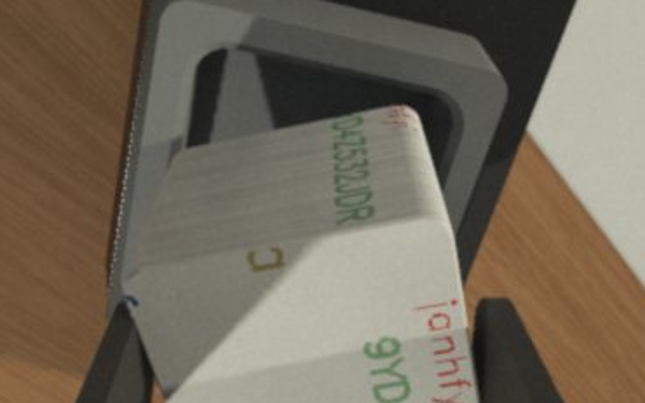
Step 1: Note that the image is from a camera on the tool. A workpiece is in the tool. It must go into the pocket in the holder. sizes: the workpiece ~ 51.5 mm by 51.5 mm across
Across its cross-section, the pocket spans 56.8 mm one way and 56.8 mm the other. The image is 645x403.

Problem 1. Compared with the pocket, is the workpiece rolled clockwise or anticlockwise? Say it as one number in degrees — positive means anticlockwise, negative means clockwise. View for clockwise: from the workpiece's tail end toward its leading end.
26

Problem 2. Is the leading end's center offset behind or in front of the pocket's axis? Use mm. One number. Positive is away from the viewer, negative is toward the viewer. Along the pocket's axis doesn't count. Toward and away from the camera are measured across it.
5

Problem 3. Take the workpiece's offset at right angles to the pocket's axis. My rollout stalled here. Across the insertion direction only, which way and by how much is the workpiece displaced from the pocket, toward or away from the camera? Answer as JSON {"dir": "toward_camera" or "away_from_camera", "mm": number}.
{"dir": "away_from_camera", "mm": 5}

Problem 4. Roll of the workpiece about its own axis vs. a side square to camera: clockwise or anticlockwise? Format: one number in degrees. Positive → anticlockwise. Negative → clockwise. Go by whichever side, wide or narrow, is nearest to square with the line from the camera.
13

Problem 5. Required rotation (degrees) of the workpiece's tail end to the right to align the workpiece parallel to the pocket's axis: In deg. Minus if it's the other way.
1

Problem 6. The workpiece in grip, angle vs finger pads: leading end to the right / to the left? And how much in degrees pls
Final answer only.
2° right

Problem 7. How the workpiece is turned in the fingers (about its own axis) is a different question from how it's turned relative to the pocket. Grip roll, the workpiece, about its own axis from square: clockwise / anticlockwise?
anticlockwise
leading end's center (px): (315, 236)
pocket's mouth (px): (302, 194)
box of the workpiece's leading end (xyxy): [165, 100, 452, 351]
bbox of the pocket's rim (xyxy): [157, 44, 463, 320]
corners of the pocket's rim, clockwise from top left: (198, 44), (463, 104), (388, 320), (157, 274)
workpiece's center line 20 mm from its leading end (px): (315, 286)
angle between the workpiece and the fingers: 2°
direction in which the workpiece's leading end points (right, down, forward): [0.03, -0.48, 0.88]
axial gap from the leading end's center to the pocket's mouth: 11 mm
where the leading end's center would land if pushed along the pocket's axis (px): (315, 213)
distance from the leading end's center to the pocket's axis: 6 mm
